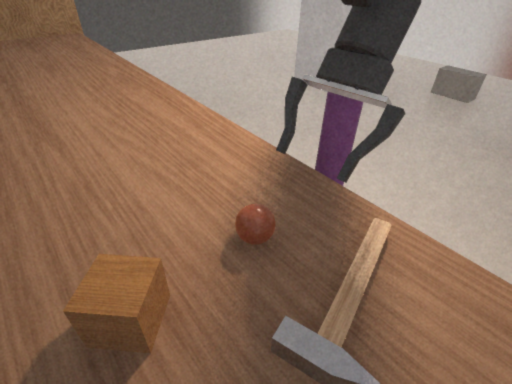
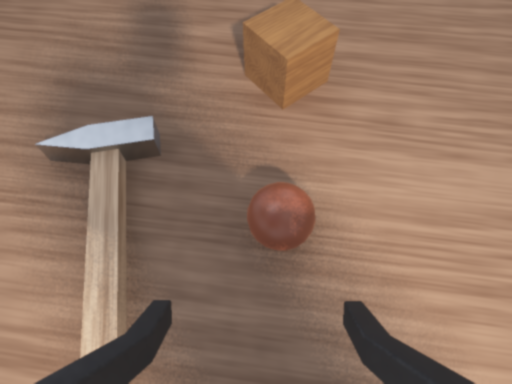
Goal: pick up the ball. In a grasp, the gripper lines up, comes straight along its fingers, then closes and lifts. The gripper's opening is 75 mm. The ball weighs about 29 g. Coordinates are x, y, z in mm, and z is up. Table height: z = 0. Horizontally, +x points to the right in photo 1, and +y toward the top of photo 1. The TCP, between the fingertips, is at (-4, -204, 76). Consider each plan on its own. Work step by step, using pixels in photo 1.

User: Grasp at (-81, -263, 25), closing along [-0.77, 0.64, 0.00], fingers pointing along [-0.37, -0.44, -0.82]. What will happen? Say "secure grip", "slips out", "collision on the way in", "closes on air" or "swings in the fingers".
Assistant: Open fingertips: (214, 218) and (266, 251)
Their height above the table: 25 mm
Way in: clear.
The fingers overlap it by 28 mm from their tips.
They meet a corner or a slope.
That's too steep for friction to hold.
Answer: slips out

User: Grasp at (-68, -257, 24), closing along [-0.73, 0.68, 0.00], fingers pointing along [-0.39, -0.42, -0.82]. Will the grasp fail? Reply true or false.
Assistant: Open fingertips: (227, 214) and (277, 249)
Their height above the table: 24 mm
Way in: clear.
The fingers overlap it by 28 mm from their tips.
Width at the pads: 42 mm
Once gripped, the pads press on it about 20° from head-on.
Weight: about 29 g
Center of mass: (255, 224)
The pads can hold that.
Answer: false
